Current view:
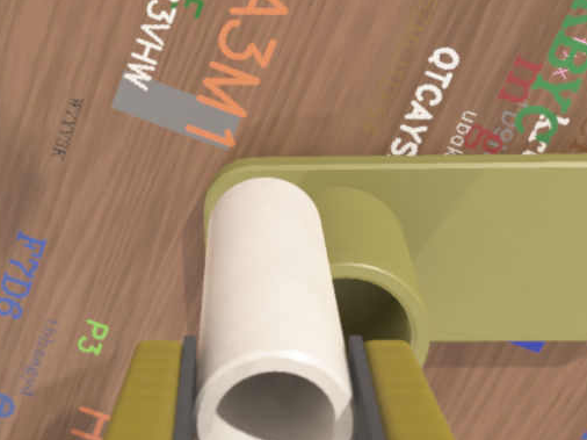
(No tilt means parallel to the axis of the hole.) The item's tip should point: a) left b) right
b

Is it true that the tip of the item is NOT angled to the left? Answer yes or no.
no

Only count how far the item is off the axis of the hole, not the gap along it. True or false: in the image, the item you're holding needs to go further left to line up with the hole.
False

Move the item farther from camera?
Yes

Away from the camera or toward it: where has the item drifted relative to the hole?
Toward it
